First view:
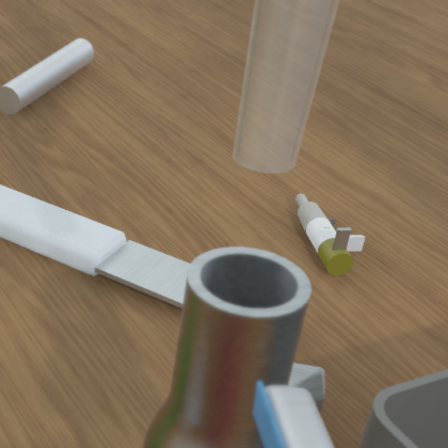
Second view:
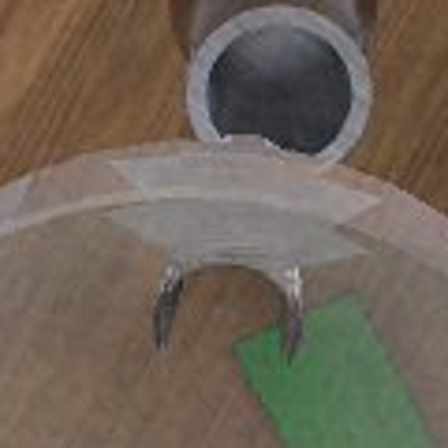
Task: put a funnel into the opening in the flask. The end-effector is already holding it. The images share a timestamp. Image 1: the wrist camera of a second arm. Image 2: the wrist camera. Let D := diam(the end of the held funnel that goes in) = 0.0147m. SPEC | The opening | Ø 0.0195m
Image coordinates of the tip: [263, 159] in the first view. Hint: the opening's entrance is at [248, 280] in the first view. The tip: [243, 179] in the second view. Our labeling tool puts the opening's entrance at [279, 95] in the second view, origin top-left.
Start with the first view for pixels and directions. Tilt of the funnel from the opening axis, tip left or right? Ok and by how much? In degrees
Left, 1°
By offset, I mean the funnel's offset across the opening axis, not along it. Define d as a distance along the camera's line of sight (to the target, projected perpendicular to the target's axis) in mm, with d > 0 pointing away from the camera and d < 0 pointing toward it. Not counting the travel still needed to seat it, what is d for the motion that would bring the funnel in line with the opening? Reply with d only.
-5.6
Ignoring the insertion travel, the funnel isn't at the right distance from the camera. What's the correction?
Bring it closer to the camera.
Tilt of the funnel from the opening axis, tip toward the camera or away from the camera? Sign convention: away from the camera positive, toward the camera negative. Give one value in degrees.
-2
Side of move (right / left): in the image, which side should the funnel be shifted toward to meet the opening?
Right
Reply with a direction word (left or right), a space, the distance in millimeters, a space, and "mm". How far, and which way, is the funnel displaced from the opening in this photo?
left 1.5 mm
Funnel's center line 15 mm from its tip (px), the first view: [279, 83]
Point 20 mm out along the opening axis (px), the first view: [265, 192]
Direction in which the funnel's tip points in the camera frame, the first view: [-0.05, 0.82, 0.57]
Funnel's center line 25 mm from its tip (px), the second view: [235, 256]
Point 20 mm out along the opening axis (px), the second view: [282, 142]
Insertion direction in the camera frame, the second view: [0.02, -0.28, 0.96]
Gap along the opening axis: 24.0 mm
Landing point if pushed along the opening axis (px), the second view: [243, 119]
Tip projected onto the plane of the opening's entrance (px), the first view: [244, 263]
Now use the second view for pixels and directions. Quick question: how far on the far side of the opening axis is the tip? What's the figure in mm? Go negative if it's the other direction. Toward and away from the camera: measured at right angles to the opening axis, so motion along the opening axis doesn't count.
3.3
